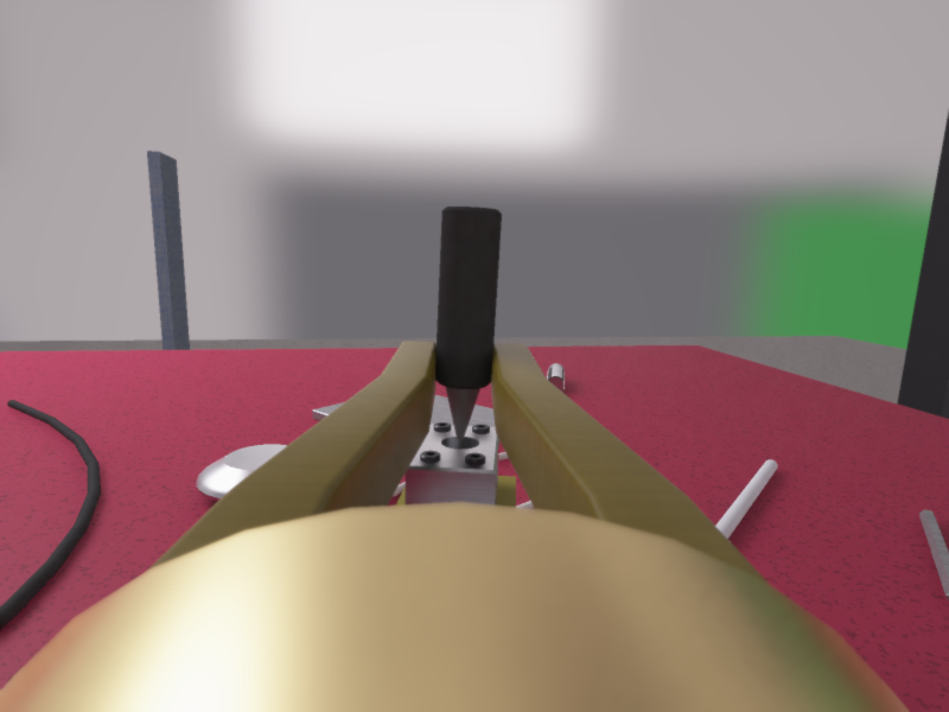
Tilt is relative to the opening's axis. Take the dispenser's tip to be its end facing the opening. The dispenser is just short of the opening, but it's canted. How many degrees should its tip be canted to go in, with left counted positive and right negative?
-2°
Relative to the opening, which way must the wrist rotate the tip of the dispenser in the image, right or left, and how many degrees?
Right, 2 degrees
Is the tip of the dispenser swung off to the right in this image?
No.
